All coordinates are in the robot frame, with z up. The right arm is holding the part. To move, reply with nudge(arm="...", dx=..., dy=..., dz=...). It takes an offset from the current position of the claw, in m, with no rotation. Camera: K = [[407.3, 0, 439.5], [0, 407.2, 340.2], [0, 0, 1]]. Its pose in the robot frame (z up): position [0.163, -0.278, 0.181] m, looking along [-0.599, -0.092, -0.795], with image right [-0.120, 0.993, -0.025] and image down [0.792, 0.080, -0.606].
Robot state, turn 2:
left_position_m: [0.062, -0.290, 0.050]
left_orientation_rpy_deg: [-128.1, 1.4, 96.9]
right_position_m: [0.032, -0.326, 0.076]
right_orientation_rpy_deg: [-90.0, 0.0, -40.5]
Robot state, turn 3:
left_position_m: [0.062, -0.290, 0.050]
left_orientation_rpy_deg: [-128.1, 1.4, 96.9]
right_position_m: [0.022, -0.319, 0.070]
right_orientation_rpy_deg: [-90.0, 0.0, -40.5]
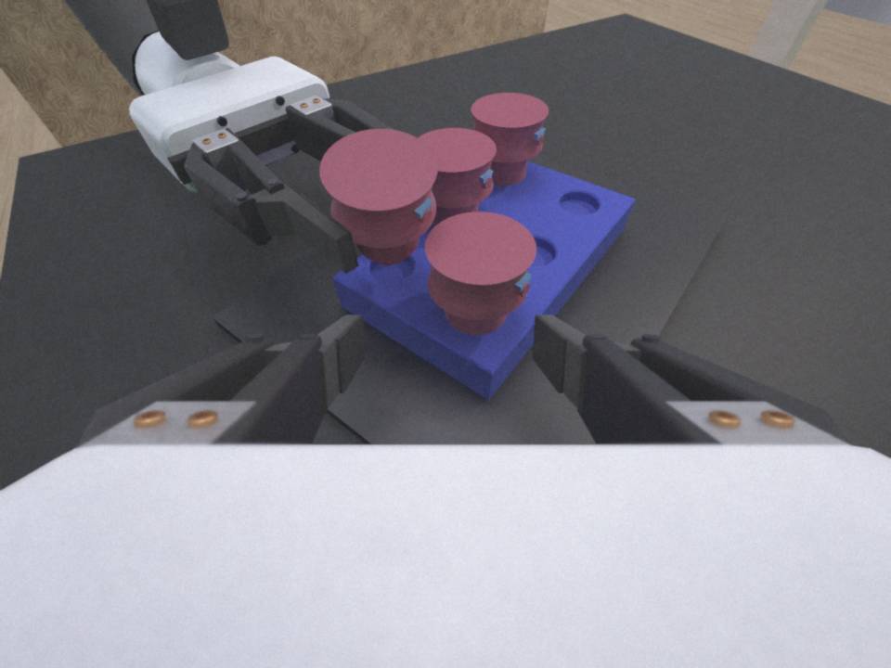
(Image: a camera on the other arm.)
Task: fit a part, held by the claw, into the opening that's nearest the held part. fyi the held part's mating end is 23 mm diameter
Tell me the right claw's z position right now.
0.070 m

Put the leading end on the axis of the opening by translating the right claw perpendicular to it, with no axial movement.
nudge(arm="right", dx=-0.008, dy=-0.003, dz=0.000)

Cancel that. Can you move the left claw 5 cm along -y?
nudge(arm="left", dx=0.000, dy=-0.050, dz=0.000)
